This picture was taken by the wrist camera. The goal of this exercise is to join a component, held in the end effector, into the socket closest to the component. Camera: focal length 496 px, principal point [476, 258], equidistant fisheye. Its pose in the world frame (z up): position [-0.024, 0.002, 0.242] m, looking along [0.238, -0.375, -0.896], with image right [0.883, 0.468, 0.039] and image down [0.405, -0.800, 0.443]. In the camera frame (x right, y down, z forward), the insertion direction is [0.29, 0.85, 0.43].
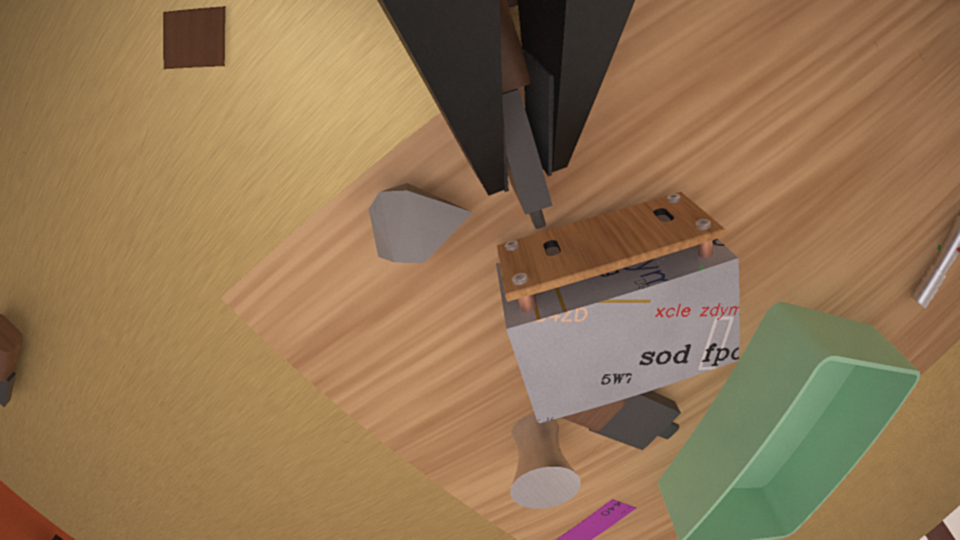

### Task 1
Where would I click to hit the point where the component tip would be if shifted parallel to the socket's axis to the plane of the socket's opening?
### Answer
[545, 248]
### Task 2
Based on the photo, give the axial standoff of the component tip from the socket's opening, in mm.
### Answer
10 mm
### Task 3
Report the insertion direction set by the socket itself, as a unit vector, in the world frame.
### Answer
[0.71, -0.71, 0.00]
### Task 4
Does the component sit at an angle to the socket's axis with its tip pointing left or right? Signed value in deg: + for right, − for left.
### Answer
1
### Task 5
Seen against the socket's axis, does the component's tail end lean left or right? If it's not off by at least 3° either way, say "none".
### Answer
none
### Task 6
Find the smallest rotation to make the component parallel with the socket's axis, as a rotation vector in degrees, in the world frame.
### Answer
[-1, -1, -1]
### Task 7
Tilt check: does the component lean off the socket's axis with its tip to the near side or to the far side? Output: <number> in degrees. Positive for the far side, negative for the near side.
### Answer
2
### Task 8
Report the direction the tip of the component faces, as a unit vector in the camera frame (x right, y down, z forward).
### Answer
[0.31, 0.84, 0.46]
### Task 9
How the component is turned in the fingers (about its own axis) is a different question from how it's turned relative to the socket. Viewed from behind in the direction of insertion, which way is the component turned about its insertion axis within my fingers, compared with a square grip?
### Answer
Clockwise
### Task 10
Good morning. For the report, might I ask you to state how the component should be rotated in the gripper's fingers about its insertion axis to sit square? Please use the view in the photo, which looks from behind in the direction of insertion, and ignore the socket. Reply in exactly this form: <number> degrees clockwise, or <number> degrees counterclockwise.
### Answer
12 degrees counterclockwise
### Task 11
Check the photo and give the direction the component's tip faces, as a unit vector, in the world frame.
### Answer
[0.72, -0.69, -0.03]
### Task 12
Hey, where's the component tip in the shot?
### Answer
[538, 222]
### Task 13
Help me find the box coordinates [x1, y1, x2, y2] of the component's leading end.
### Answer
[531, 215, 545, 228]
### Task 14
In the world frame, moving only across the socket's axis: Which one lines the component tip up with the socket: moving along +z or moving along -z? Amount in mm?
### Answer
+z, 1 mm
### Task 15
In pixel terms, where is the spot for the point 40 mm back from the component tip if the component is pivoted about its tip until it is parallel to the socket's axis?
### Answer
[504, 104]
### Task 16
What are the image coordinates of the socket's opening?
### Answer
[551, 247]
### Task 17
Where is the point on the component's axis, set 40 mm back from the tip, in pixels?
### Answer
[503, 106]
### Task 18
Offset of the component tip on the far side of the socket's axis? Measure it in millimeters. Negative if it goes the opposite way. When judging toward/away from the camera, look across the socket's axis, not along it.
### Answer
1
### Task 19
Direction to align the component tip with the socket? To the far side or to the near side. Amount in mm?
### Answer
near side, 1 mm
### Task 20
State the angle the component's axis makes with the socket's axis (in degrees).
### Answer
2°
